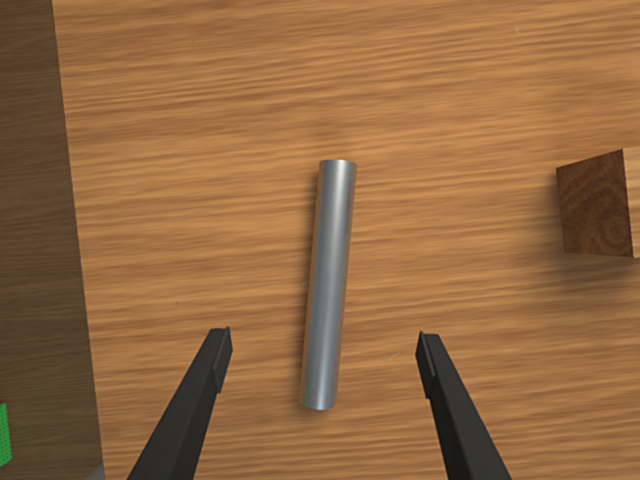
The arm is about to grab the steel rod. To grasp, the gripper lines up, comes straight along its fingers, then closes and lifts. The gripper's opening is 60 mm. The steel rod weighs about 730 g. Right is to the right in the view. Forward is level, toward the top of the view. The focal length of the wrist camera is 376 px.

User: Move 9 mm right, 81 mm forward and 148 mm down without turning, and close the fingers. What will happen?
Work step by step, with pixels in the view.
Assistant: Open fingertips: [296, 167] and [380, 168]
Their height above the table: 10 mm
Way in: clear.
The fingers overlap it by 23 mm from their tips.
Width at the pads: 26 mm
Once gripped, the pads press on it head-on.
Weight: about 730 g
Center of mass: [328, 282]
That's more twist than the pads can resist.
Answer: It swings in the fingers, since they grip too far from its center of mass.

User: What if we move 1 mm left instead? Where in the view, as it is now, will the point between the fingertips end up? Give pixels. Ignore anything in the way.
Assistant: [319, 340]

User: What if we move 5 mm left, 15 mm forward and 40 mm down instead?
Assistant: [311, 278]
